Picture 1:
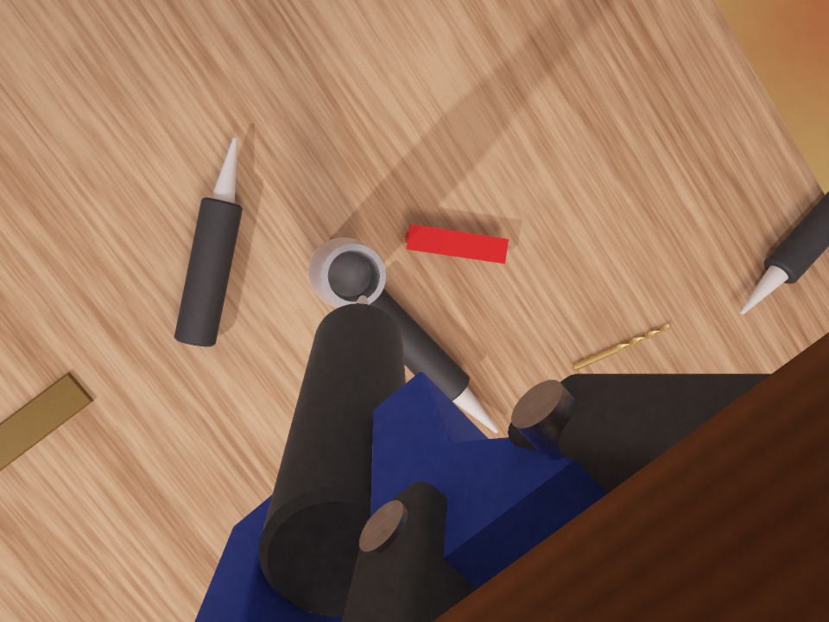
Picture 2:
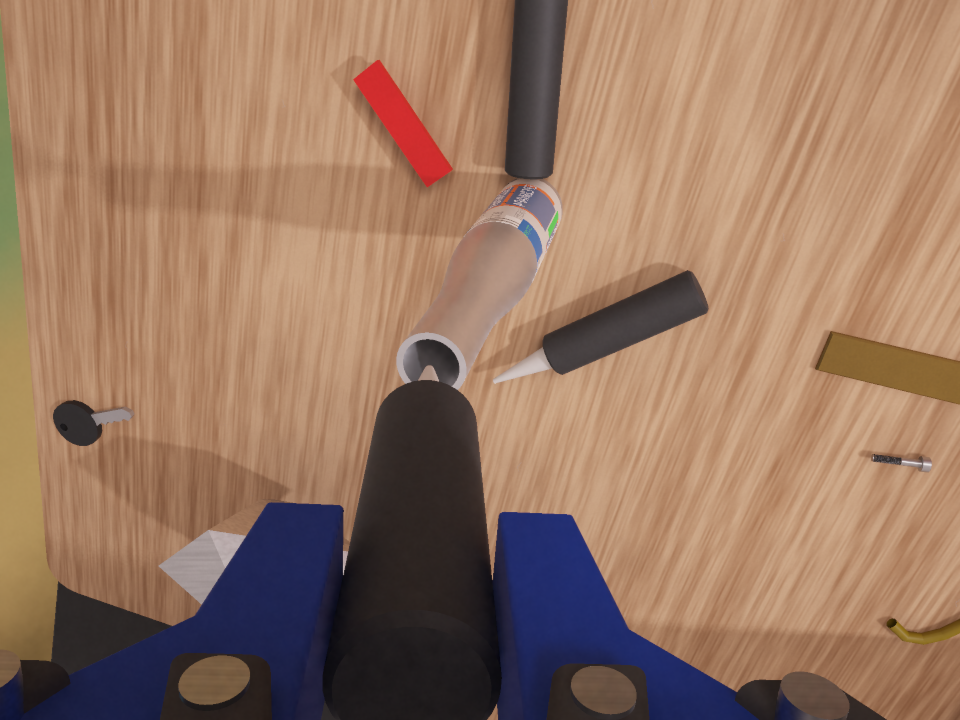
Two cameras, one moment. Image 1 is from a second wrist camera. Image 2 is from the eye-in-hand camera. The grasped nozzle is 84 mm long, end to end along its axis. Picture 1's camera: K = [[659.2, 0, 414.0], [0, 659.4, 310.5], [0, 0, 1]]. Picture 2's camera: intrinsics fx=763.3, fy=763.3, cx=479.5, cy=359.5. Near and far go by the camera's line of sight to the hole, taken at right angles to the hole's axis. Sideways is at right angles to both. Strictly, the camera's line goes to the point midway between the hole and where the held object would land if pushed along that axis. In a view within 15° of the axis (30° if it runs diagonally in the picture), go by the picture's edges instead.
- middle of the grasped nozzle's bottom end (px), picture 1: (362, 299)
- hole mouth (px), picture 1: (354, 276)
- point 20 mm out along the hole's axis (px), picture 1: (359, 277)
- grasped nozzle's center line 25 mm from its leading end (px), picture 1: (358, 342)
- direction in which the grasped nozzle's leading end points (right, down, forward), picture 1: [-0.04, -0.33, 0.94]
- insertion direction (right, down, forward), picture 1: [-0.14, -0.07, 0.99]
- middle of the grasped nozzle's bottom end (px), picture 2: (429, 369)
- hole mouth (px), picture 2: (431, 365)
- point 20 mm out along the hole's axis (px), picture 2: (401, 413)
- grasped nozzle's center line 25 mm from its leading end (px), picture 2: (426, 423)
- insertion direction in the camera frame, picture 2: [0.22, -0.43, 0.88]
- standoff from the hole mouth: 10.2 mm
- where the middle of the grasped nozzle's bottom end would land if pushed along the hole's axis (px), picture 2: (443, 347)
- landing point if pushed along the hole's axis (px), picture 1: (360, 297)

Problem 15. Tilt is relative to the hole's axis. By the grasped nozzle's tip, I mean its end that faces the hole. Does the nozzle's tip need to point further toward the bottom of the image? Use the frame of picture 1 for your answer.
Yes

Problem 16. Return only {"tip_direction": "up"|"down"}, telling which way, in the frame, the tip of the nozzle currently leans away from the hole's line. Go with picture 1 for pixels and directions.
{"tip_direction": "up"}

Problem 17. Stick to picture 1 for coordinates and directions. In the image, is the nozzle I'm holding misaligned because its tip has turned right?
Yes

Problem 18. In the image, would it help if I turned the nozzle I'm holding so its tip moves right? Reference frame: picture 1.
No

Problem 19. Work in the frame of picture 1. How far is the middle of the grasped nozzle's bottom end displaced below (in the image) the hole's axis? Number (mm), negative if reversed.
+5.0

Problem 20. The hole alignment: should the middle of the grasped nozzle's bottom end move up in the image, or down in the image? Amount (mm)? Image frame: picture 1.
up, 5.0 mm
